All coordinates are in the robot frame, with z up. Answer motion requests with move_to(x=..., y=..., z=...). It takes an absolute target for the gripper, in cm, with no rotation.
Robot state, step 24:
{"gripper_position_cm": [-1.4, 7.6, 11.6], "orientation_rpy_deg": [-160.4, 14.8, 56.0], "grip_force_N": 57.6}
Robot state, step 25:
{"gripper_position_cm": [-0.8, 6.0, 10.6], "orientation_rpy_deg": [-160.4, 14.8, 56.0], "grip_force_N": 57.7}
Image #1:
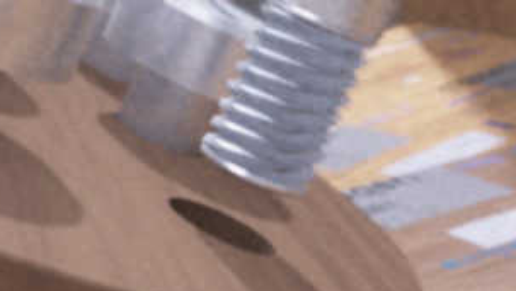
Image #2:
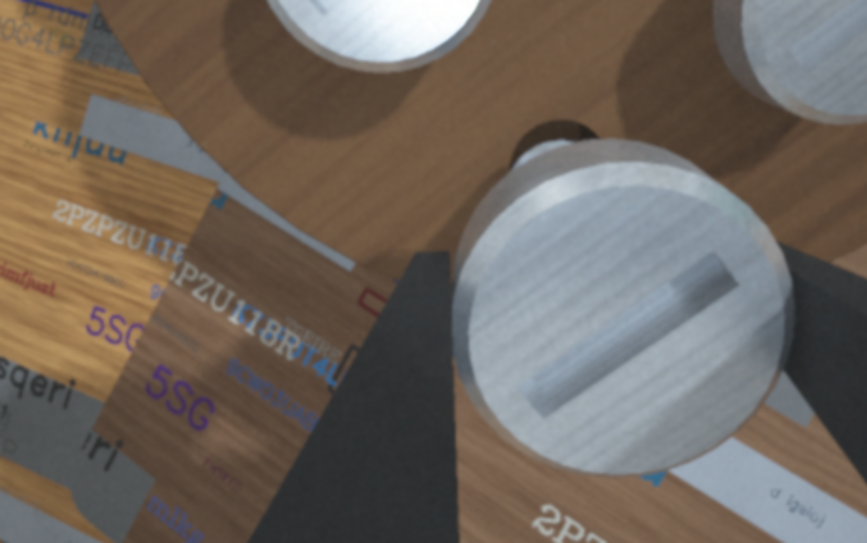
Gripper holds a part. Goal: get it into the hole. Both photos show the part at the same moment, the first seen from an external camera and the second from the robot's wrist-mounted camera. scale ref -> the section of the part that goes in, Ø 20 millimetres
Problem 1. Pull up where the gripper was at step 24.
[-1.4, 7.6, 11.6]
